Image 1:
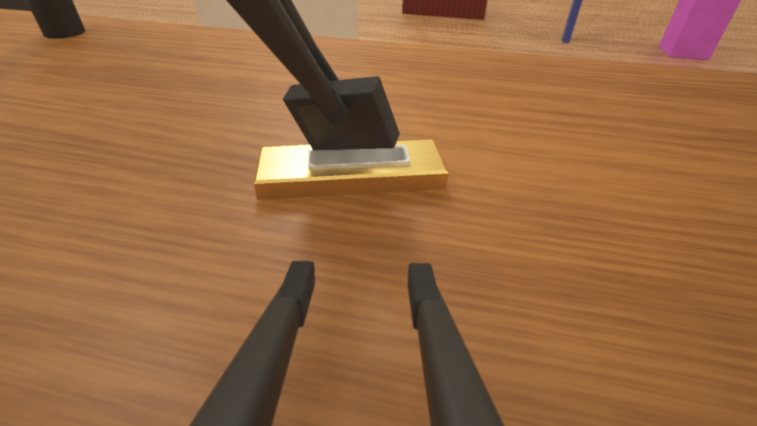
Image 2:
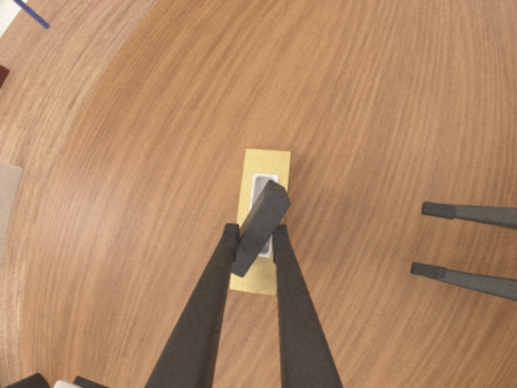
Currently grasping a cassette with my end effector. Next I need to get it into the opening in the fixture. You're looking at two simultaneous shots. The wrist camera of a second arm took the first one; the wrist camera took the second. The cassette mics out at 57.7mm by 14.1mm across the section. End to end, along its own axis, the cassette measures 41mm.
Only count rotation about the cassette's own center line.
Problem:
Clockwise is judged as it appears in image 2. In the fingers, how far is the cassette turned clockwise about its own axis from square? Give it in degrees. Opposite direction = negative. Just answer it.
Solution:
29
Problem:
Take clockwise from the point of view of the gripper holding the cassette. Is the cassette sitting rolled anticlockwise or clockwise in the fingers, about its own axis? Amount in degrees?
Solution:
29° clockwise
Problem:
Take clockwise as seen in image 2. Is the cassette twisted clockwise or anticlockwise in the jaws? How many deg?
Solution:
29° clockwise
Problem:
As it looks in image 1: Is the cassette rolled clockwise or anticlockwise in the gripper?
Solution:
Clockwise
